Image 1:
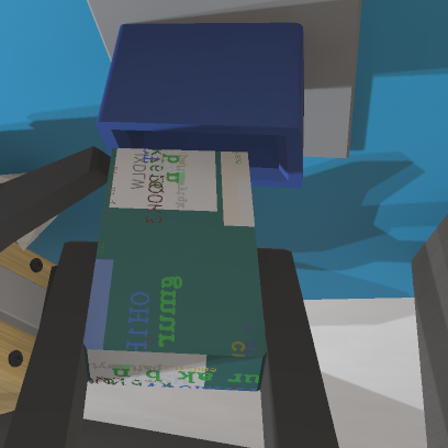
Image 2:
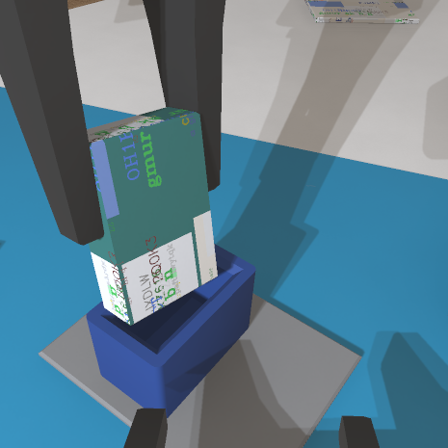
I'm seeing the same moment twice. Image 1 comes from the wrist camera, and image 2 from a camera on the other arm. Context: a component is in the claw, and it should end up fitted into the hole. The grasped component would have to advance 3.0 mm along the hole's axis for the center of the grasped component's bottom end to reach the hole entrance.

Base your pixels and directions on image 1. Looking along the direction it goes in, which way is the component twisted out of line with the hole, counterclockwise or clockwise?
It's twisted 9° clockwise out of line.

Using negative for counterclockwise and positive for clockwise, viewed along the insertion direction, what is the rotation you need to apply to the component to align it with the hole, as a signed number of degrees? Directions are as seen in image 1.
-9°

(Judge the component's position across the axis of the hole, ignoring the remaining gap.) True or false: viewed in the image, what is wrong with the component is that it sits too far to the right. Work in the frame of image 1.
False

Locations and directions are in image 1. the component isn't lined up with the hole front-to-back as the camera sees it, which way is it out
back, away from the camera

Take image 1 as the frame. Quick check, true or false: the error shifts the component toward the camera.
False

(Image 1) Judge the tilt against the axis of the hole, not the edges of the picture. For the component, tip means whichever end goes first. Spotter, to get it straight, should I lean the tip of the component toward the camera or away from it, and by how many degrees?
Toward the camera, 17°

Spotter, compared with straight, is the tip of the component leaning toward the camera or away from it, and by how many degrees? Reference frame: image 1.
Away from the camera, 17°

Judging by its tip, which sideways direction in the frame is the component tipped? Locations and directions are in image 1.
Left

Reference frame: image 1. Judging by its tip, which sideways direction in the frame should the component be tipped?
Right

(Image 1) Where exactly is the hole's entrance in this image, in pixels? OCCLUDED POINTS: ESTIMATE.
[201, 156]

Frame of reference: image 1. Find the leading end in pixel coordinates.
[179, 167]

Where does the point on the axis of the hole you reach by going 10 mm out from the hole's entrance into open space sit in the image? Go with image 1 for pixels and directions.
[196, 199]

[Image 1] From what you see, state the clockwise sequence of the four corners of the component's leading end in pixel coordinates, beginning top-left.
[115, 148], [244, 152], [240, 186], [117, 182]

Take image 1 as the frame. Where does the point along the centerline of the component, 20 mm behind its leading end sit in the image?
[177, 245]

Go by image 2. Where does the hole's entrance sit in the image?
[175, 291]

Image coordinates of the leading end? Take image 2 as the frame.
[163, 293]

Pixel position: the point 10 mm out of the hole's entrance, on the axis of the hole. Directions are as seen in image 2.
[174, 265]

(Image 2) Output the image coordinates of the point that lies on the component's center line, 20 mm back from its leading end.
[150, 222]

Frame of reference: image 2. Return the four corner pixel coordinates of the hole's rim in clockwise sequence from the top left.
[111, 313], [191, 245], [233, 270], [156, 344]

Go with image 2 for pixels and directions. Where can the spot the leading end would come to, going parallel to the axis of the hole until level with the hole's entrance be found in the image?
[163, 300]

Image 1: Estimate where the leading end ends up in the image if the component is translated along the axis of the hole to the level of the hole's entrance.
[181, 154]

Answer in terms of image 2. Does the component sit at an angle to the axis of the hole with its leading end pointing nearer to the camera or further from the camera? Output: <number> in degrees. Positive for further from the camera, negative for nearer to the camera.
-17

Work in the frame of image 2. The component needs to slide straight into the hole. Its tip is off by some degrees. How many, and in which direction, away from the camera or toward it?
17 degrees, toward the camera.
